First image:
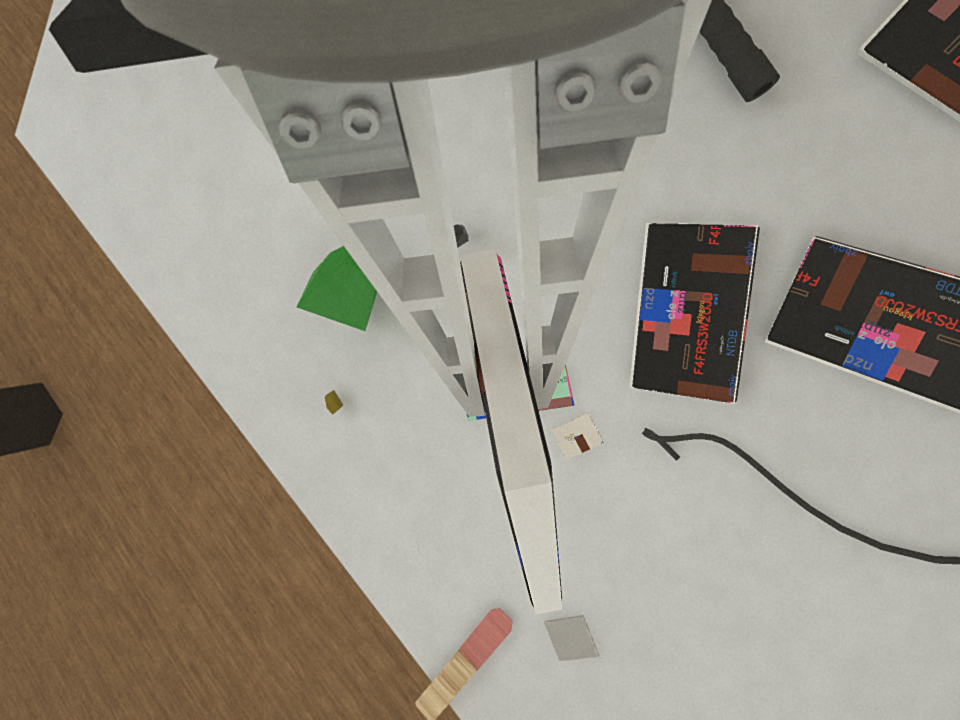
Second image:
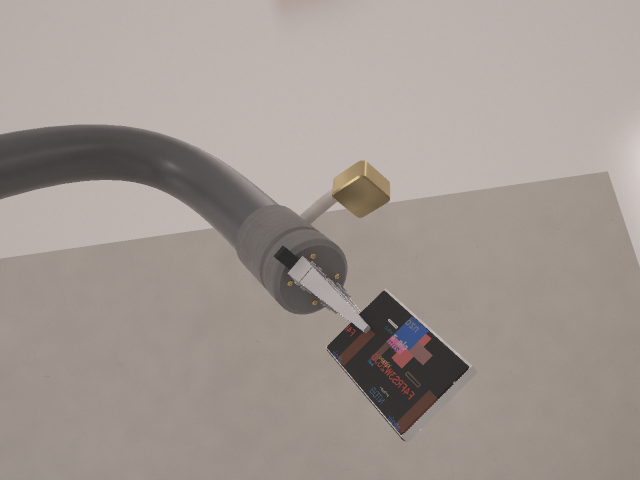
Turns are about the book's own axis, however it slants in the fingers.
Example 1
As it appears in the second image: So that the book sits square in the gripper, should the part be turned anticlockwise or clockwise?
anticlockwise
